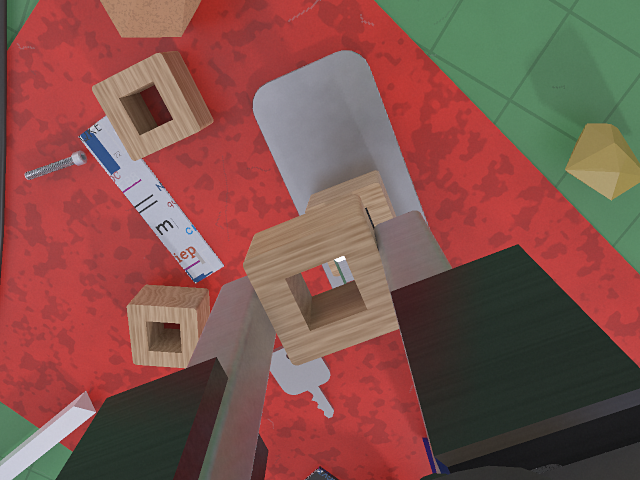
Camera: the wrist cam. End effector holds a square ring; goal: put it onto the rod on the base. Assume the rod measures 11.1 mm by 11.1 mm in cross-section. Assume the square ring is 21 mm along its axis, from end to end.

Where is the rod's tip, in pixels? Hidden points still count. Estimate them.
(353, 268)
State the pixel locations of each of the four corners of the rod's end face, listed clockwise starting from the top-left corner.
(337, 262), (360, 254), (368, 274), (346, 282)
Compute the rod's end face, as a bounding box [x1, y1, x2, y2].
[337, 254, 368, 282]
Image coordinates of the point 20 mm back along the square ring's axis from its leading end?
(326, 292)
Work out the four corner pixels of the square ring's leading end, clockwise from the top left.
(251, 234), (358, 191), (398, 291), (297, 329)
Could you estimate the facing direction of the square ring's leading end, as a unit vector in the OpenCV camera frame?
[0.00, -0.33, 0.94]
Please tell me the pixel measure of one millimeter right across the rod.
2.8
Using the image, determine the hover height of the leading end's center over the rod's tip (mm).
29.8 mm
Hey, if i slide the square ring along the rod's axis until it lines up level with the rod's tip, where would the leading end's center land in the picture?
(332, 228)
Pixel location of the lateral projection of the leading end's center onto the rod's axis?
(350, 308)
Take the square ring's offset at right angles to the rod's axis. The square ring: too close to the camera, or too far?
Too close
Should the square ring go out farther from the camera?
Yes
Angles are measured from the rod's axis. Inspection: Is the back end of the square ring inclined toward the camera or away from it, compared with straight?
The back end is inclined 2.3° toward the camera.
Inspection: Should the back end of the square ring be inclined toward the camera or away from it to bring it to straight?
The back end should be inclined 2.3° away from the camera.
